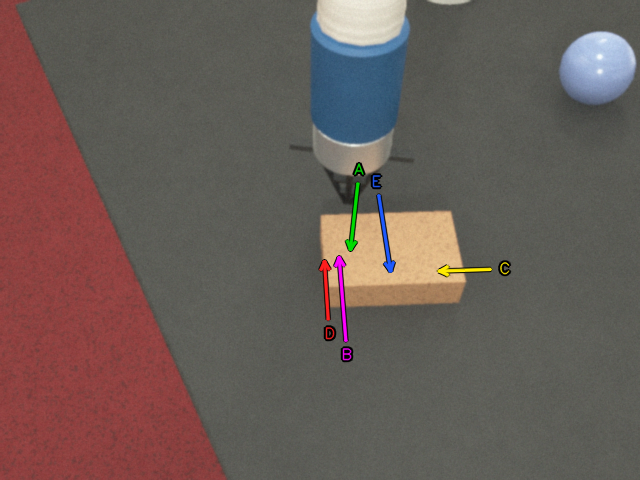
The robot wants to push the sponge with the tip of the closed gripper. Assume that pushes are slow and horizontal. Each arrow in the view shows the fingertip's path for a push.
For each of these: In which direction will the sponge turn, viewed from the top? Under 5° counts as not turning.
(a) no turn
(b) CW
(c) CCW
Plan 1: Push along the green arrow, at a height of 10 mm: c
